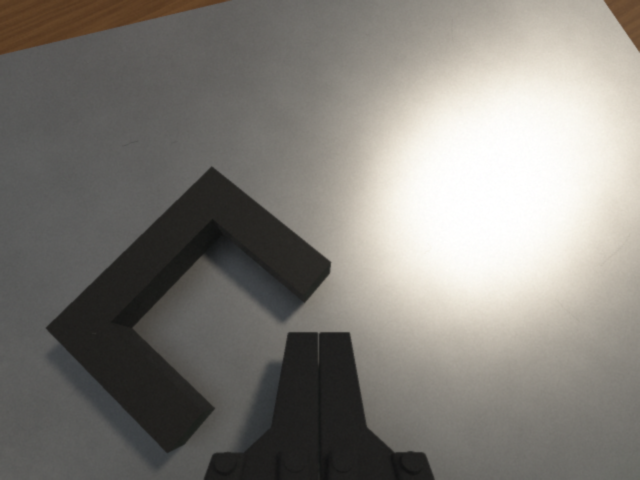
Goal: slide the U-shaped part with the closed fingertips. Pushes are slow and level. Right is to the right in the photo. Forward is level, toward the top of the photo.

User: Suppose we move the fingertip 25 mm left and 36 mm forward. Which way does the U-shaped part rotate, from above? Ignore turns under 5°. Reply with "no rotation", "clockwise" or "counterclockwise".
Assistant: counterclockwise

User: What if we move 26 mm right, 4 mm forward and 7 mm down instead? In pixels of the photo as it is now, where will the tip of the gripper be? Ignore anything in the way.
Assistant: (395, 337)
